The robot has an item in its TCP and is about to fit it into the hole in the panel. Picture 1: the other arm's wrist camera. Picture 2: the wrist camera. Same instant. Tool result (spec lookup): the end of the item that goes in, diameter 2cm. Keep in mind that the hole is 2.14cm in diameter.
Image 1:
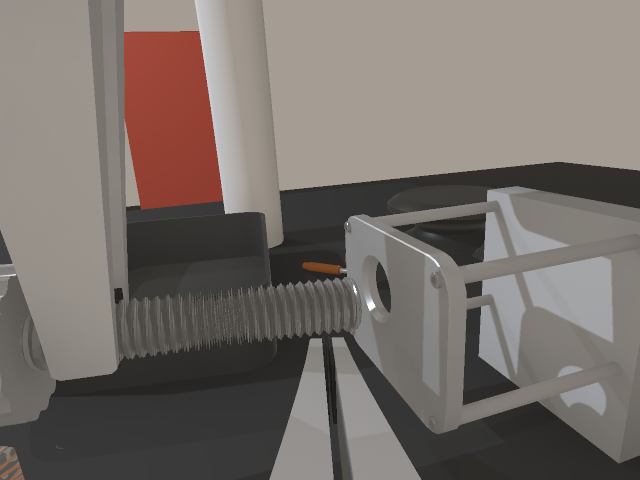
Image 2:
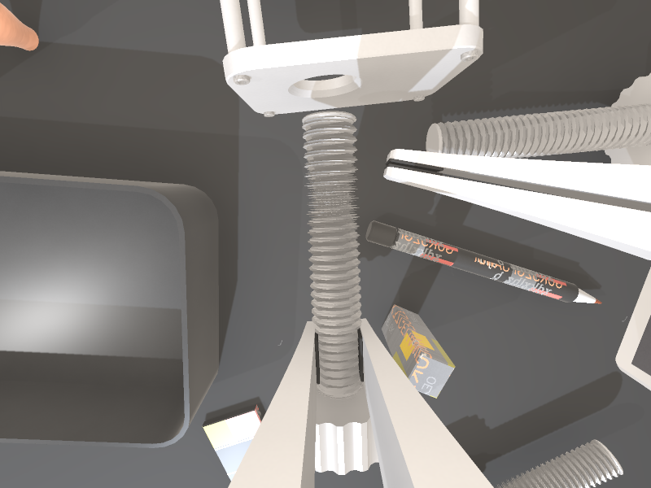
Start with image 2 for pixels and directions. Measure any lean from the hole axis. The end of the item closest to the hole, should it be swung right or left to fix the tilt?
It should be swung left.
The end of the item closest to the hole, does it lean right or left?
It leans right.
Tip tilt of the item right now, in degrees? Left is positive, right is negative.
-4°
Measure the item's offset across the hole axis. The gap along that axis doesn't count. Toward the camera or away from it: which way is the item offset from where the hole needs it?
Away
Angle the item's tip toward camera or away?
toward
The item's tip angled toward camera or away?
away
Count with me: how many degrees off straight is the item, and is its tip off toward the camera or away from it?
3 degrees, away from the camera.
